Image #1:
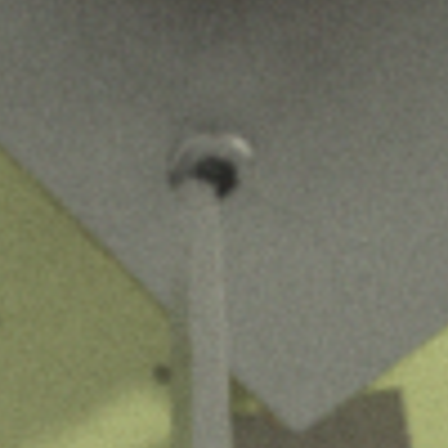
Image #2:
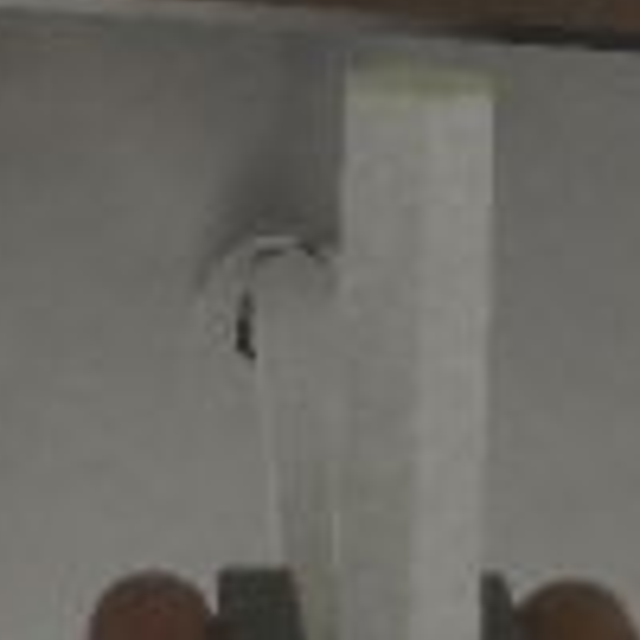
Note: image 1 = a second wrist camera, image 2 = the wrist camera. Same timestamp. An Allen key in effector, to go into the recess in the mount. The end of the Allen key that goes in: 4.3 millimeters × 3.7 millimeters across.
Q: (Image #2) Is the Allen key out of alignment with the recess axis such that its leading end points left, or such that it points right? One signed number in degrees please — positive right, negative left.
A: 1
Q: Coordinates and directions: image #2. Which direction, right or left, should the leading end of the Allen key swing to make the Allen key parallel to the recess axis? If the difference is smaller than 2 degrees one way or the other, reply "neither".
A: neither
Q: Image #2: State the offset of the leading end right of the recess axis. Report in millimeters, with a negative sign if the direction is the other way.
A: 0.8
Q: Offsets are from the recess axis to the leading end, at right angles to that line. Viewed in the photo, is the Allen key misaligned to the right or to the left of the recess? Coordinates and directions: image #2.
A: Right
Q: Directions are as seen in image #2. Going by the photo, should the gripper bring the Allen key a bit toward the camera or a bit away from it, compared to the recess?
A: A bit away from the camera, 2.0 mm.
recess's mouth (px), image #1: x=214, y=177
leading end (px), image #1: x=195, y=198
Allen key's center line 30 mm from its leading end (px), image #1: x=199, y=374
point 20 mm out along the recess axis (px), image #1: x=213, y=279
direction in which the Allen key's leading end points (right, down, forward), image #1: [-0.01, -0.52, 0.86]
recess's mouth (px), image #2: x=283, y=327
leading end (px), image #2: x=292, y=291
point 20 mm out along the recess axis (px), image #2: x=313, y=464
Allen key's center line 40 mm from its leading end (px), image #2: x=335, y=606
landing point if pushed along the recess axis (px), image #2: x=290, y=281
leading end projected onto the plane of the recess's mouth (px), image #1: x=195, y=190
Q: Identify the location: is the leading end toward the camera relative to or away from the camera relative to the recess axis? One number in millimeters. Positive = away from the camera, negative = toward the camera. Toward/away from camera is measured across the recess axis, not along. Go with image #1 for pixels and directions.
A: 1.3
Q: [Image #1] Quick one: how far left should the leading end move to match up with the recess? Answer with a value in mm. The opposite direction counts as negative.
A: -1.7
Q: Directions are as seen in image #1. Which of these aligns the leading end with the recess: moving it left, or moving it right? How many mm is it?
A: right, 1.7 mm
